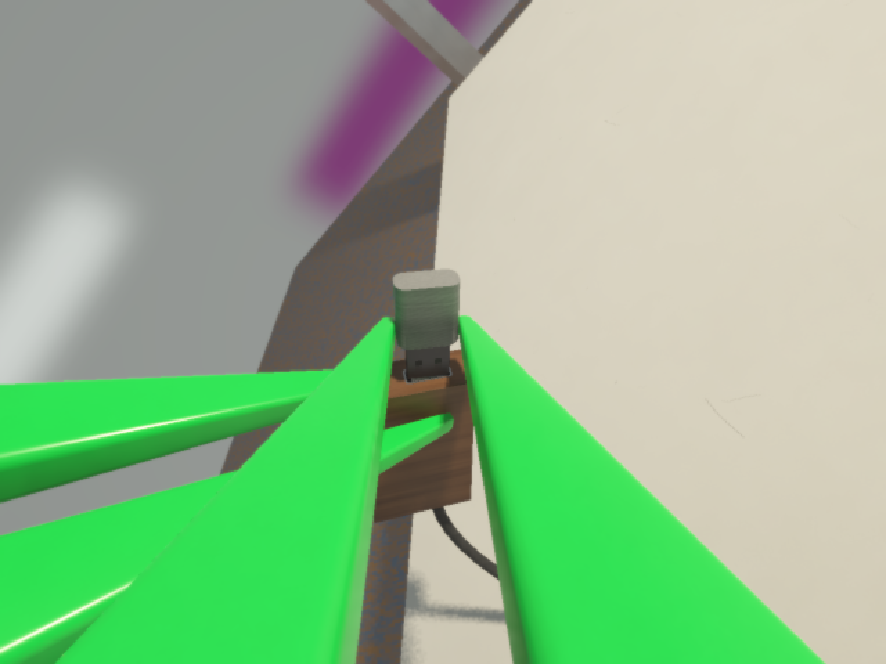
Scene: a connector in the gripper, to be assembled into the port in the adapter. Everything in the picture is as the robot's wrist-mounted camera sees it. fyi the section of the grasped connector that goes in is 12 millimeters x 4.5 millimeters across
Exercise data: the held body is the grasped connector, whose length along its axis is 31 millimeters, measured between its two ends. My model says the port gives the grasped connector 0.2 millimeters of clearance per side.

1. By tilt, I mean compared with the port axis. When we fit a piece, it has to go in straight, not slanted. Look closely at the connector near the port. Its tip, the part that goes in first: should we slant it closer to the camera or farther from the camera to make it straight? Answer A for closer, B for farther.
B
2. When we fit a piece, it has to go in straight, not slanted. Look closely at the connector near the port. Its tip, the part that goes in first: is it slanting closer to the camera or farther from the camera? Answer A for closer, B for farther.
A
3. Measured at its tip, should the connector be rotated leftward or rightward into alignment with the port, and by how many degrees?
Rightward, 2°
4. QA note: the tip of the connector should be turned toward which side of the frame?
Right
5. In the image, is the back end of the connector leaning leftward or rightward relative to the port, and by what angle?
Rightward, 2°
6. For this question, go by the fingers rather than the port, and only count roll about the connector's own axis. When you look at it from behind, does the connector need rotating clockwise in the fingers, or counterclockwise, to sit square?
clockwise
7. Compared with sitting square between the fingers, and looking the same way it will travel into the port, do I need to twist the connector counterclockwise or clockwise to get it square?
clockwise
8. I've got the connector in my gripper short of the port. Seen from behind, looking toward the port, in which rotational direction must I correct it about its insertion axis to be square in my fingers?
Clockwise
